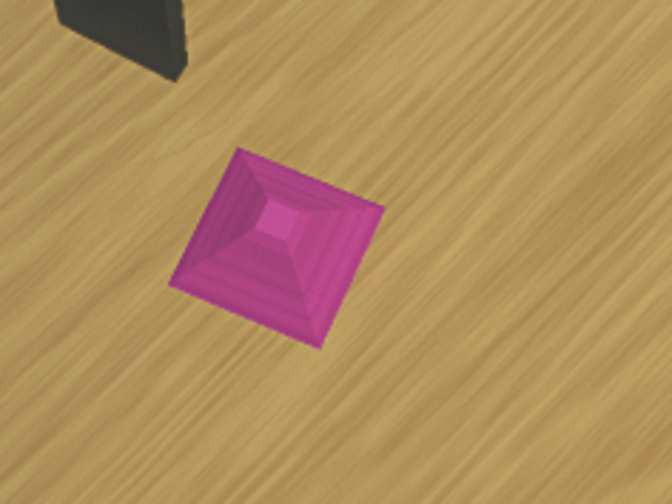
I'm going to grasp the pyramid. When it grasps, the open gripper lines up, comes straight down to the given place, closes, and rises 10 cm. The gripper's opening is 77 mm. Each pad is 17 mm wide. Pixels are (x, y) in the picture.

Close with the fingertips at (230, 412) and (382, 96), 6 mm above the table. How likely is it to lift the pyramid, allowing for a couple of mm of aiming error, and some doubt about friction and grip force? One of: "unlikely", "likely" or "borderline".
unlikely
